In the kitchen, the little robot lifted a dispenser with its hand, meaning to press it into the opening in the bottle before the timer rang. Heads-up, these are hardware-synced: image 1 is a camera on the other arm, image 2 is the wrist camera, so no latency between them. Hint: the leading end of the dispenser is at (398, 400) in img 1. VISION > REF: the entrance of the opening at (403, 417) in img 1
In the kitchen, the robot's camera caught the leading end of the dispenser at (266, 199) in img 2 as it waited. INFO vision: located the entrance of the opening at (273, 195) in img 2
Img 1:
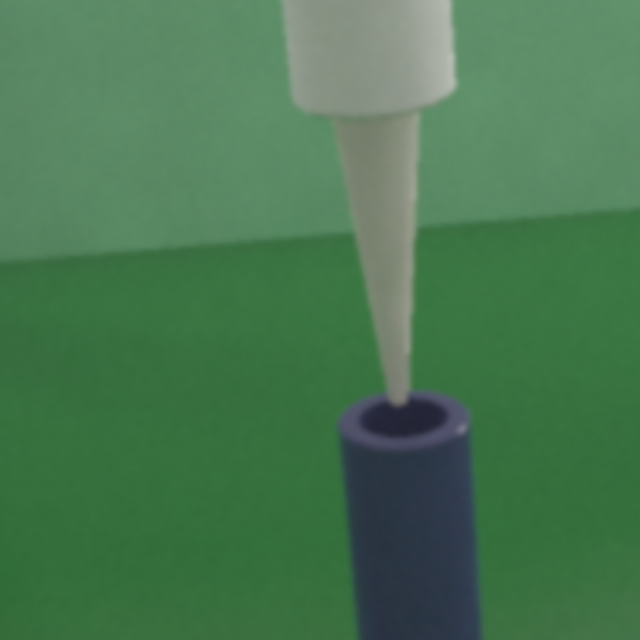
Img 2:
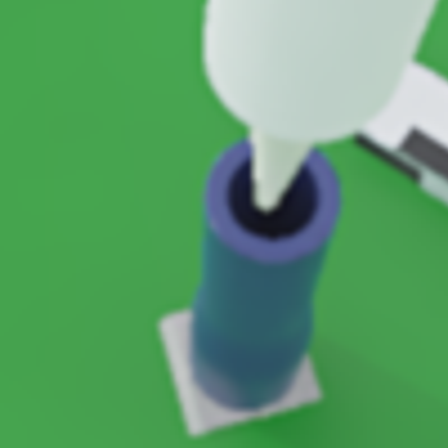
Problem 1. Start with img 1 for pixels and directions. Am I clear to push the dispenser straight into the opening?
Not yet. Swing the dispenser's back end 2° to the far side, pivoting on its tip. Shift the dispenser 1 mm to the near side. Then slide it straight in.
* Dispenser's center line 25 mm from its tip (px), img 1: (385, 237)
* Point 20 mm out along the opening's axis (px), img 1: (393, 286)
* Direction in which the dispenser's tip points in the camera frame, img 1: [0.10, 0.91, 0.40]
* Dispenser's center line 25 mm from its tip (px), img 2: (285, 126)
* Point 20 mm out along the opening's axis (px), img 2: (282, 141)
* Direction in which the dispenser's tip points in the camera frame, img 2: [-0.02, 0.26, 0.96]
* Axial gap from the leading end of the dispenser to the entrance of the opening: 2 mm
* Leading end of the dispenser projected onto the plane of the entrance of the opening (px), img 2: (265, 203)
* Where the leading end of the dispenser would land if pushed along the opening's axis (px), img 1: (399, 413)

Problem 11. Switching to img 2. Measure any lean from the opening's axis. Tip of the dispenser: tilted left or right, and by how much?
Left by 2°

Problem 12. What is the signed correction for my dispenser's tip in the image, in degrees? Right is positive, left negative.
2°

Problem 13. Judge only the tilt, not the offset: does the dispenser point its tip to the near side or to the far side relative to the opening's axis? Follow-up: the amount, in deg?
1° to the near side

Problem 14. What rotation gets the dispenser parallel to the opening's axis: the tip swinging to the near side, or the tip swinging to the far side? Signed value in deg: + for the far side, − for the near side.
1
